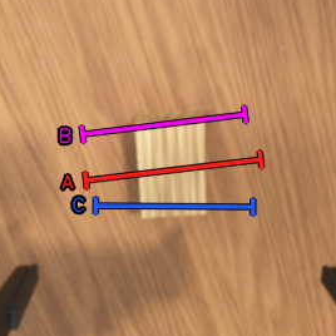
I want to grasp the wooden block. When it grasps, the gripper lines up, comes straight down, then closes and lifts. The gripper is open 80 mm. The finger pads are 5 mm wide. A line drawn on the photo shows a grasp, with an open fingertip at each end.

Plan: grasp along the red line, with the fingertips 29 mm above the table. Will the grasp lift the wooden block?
No.
